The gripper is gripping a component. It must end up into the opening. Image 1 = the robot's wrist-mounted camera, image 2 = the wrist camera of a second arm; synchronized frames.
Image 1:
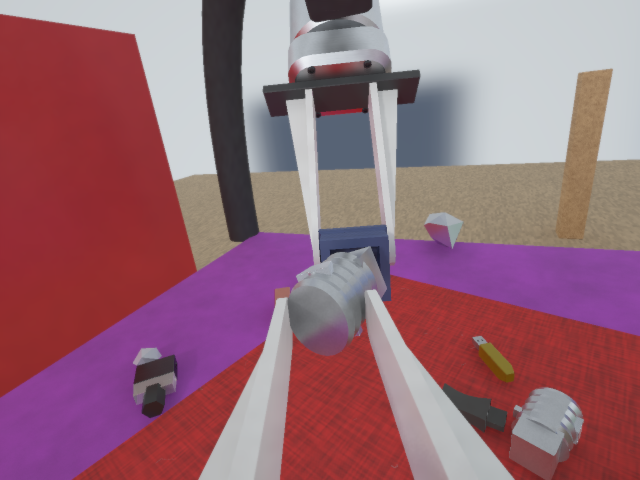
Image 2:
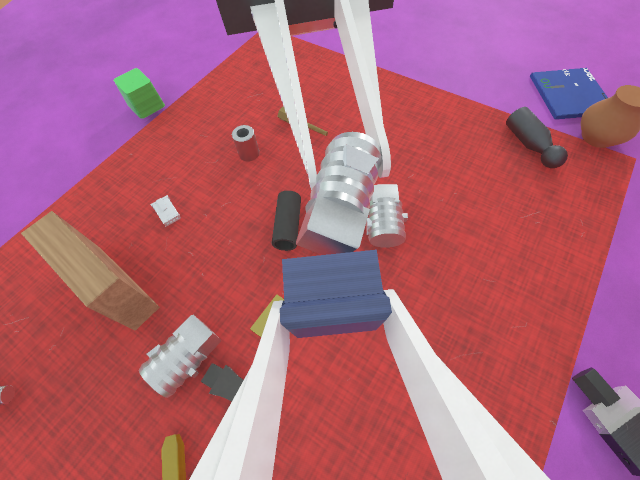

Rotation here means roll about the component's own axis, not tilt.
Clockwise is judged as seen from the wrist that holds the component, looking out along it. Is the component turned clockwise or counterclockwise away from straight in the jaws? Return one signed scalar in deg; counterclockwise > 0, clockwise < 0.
19.4

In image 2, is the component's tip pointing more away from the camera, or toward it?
toward

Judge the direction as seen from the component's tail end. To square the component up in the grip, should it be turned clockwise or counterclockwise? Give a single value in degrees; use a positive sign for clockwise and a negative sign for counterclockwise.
19.4

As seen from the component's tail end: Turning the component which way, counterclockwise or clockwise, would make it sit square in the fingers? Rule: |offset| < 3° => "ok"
clockwise
